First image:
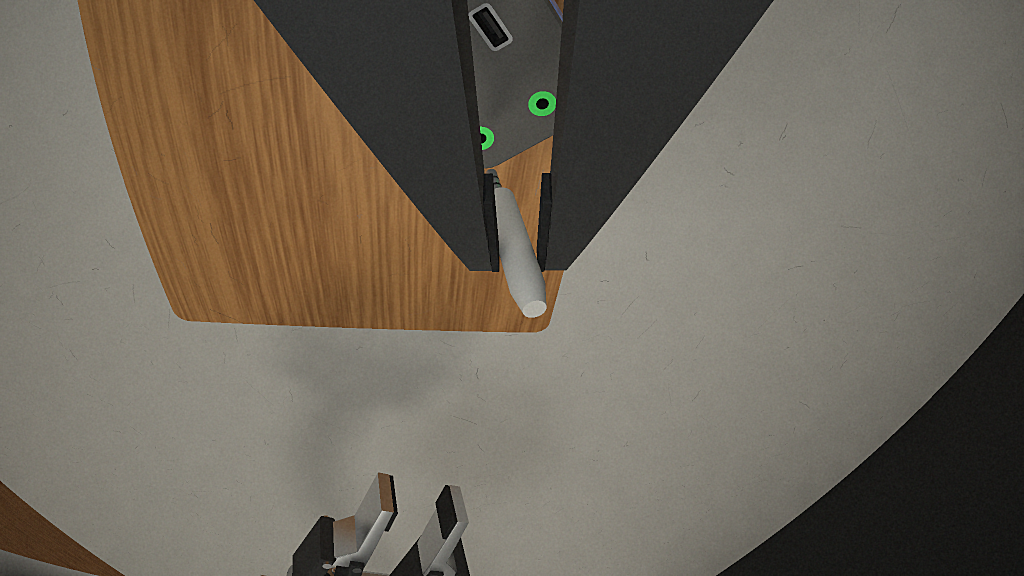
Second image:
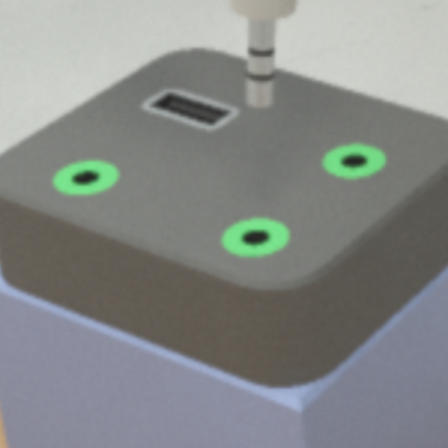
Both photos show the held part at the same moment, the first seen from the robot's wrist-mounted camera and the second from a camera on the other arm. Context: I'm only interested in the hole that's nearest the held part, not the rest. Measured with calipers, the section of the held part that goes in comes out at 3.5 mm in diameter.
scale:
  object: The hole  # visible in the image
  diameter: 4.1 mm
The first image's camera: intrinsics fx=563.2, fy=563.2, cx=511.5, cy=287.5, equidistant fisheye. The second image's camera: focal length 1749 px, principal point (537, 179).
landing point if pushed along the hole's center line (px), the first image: (487, 138)
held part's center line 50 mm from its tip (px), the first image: (528, 290)
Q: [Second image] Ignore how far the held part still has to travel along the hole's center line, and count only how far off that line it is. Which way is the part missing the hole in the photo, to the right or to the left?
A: It's missing it to the right.
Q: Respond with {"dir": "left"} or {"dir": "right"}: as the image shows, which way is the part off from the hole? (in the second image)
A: {"dir": "right"}
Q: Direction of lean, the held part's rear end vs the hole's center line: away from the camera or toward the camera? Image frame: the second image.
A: away
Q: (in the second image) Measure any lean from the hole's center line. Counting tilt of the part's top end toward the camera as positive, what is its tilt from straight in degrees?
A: -2.8°
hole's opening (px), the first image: (480, 138)
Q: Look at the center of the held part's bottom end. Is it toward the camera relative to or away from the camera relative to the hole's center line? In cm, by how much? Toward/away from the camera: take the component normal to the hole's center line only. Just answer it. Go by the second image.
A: away, 0.07 cm
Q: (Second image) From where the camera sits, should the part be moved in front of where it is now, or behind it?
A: in front
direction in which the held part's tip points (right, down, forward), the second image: [-0.10, 0.88, 0.47]
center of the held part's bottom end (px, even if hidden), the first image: (490, 172)
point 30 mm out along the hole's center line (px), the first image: (484, 192)
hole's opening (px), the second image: (255, 237)
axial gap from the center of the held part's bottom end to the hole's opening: 2.02 cm
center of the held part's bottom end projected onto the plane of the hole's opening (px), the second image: (271, 233)
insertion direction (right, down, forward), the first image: [-0.08, -0.72, 0.69]
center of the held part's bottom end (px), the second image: (259, 105)
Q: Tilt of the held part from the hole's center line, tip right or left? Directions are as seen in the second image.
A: left
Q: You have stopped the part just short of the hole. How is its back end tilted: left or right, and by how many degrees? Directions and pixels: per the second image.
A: Right, 6.5°
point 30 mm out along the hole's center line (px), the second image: (236, 42)
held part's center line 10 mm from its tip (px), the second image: (261, 35)
